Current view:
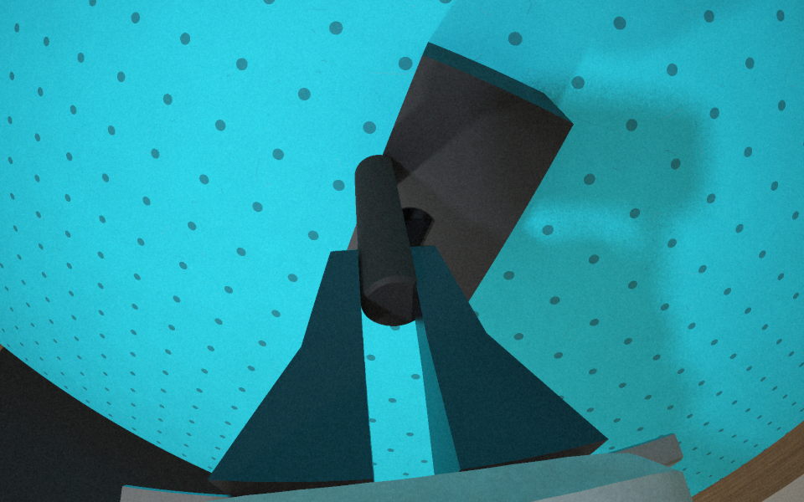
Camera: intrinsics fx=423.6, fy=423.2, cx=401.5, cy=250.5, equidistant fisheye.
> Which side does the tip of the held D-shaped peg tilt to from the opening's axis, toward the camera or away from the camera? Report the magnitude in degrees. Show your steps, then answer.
If it were straight, the held D-shaped peg would be seen about 25° from end-on
It's seen about 27° from end-on
Its tail end leans 27 - 25 = 2° away from the camera, so its tip points toward the camera
So: Toward, 2 degrees

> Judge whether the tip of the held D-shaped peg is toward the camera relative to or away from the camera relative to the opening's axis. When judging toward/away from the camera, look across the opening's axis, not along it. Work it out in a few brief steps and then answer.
Tip at (377, 174), opening at (411, 230)
Gap along the axis ≈ 1.3 mm
Pushed straight in, it lands at (378, 172)
Its miss has a component of 48.5 px toward the camera
Scale that way ≈ 2.53 px/mm
Offset = 48.5 / 2.53 = 19.2 mm
So: Toward

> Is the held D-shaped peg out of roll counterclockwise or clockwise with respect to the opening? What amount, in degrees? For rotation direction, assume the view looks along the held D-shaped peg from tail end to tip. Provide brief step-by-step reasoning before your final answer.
Across its tip, its midline runs from (362, 175) to (392, 173)
Matched to the opening, that would run from (363, 170) to (391, 178)
So it's rolled about 20° counterclockwise
So: Counterclockwise, 20 degrees

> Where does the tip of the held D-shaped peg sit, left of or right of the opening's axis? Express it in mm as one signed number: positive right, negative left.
-15.9

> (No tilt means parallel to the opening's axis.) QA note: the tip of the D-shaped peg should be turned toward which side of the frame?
Right

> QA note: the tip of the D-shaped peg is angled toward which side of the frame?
Left

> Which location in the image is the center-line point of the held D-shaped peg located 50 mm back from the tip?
(391, 270)

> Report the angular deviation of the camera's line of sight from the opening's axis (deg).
31 degrees

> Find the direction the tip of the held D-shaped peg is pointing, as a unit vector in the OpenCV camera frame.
[-0.11, -0.61, 0.79]

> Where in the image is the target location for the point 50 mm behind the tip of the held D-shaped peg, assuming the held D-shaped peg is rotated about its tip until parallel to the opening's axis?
(346, 258)
